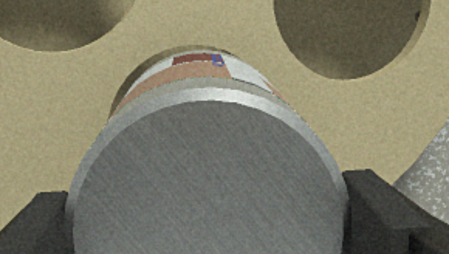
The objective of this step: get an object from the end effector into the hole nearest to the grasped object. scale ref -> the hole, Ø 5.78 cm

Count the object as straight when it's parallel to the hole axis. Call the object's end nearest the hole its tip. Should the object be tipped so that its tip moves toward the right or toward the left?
Its tip should move toward the left.
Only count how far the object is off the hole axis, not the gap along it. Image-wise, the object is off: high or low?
High
